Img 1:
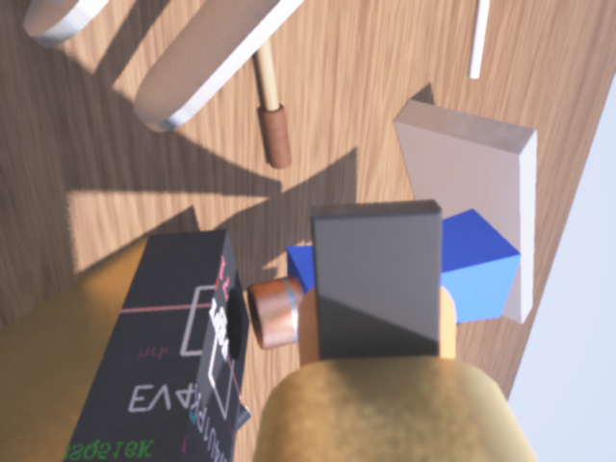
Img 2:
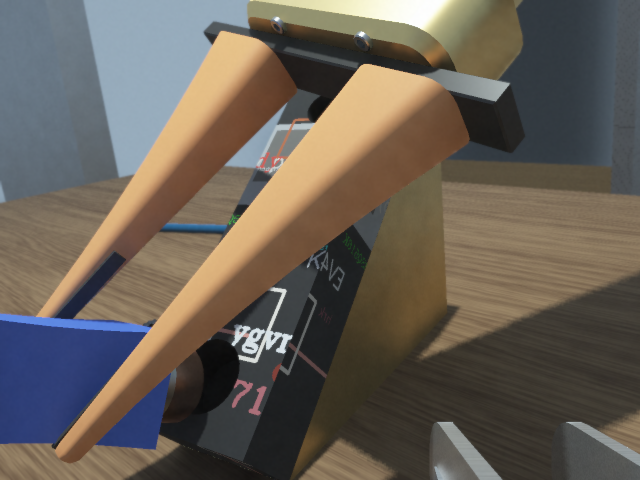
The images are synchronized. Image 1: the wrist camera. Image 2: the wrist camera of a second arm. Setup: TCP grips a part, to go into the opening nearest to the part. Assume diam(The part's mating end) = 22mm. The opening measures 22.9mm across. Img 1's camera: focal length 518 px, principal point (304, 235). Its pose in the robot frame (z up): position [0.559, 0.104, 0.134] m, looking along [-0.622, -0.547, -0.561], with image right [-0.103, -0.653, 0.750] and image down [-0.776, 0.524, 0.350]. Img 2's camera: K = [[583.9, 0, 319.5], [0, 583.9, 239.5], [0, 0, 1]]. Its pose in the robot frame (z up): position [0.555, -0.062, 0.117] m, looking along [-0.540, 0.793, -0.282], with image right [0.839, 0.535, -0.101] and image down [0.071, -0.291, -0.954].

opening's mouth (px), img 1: (234, 323)
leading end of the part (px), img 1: (254, 318)
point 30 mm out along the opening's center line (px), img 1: (329, 317)
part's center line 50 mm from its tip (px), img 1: (392, 284)
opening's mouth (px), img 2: (205, 375)
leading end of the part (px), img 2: (179, 382)
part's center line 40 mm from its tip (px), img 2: (42, 375)
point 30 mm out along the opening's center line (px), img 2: (138, 332)
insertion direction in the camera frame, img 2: [0.42, 0.54, 0.73]
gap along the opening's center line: 5.5 mm
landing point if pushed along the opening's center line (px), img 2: (190, 389)
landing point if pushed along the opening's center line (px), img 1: (238, 319)
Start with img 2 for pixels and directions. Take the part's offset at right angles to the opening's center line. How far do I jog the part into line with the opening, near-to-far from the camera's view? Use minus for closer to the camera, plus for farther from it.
-2.3 mm
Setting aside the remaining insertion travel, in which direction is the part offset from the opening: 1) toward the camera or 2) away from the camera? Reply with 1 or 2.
2
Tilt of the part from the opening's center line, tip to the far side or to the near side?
near side
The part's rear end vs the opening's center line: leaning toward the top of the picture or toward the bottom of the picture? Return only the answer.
down
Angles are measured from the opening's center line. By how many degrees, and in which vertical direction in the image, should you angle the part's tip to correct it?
21° down
